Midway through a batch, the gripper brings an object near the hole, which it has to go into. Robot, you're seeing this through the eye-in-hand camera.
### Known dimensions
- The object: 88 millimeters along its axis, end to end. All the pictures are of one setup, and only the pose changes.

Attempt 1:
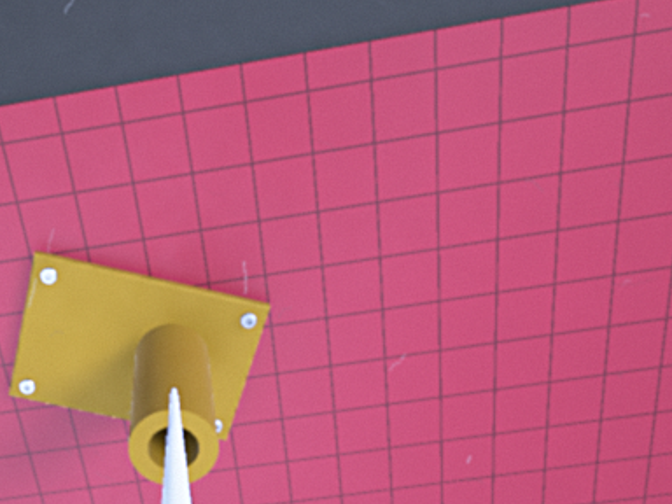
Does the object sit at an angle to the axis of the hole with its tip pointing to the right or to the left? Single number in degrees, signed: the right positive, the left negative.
0
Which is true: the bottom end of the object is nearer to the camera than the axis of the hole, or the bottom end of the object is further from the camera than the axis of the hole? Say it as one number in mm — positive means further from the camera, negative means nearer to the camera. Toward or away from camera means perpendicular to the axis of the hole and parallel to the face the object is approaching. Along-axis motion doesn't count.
-23
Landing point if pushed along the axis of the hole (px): [173, 367]
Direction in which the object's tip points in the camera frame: [0.01, -0.49, 0.87]

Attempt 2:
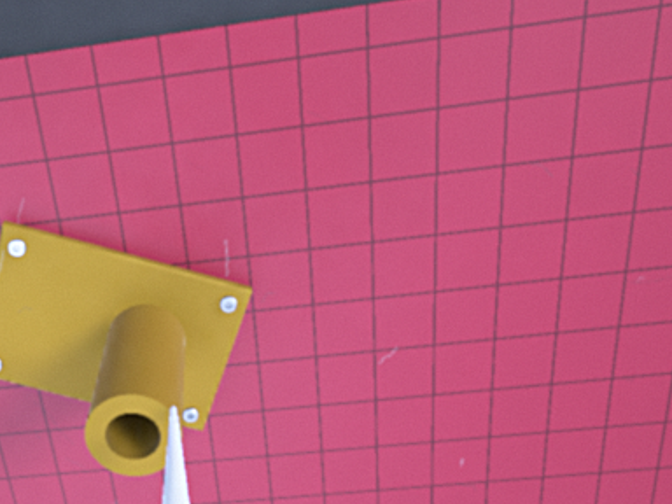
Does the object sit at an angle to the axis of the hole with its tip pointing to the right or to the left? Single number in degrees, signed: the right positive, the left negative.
-2
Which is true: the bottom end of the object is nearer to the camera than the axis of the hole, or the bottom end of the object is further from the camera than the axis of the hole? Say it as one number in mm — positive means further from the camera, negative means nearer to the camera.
-9
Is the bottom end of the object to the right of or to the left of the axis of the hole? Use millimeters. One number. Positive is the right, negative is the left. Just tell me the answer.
9
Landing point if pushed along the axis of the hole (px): [173, 407]
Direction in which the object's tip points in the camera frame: [0.01, -0.42, 0.91]

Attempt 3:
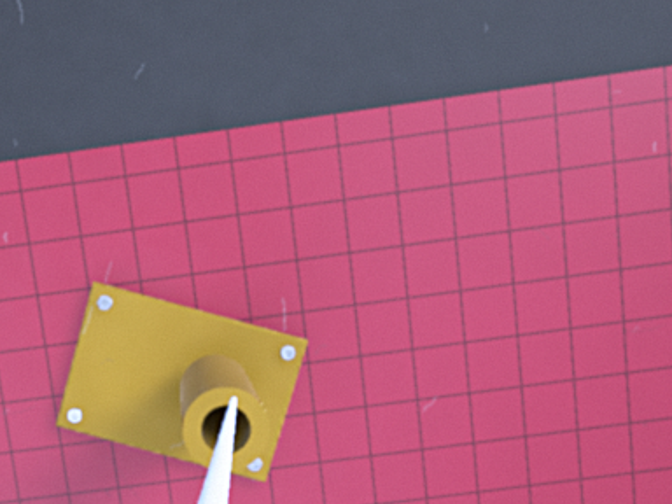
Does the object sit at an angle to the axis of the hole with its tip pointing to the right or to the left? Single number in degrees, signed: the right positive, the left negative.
11
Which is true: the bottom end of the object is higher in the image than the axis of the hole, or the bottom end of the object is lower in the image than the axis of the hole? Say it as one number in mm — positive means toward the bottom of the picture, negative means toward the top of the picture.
-15
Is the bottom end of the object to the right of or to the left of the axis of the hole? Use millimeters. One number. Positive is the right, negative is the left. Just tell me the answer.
0
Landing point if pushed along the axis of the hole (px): [225, 375]
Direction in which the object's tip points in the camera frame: [0.20, -0.46, 0.86]

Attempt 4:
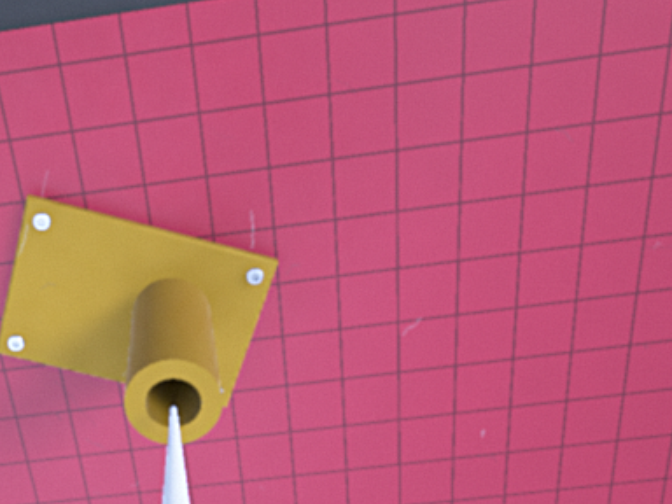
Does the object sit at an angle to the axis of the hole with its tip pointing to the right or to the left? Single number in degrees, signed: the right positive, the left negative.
0
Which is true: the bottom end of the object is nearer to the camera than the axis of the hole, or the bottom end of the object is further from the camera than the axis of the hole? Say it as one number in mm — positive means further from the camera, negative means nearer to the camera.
0
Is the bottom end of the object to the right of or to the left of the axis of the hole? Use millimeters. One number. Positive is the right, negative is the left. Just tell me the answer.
0
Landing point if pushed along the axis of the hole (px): [173, 403]
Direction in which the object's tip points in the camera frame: [0.01, -0.42, 0.91]
